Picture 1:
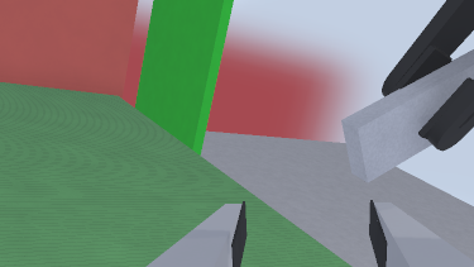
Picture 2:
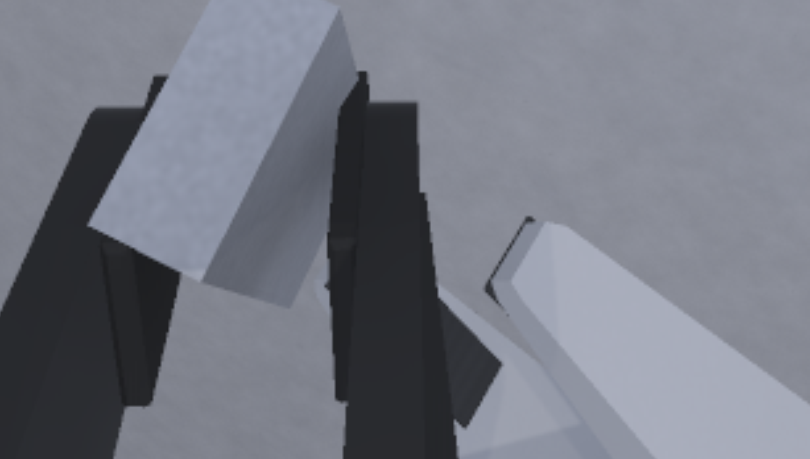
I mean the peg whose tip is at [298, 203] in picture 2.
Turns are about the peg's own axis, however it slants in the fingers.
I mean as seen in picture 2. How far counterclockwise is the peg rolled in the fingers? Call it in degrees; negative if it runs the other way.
-26

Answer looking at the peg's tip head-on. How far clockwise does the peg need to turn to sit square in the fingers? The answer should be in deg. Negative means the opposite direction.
26

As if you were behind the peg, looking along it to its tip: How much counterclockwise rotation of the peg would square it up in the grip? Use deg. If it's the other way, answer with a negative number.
26
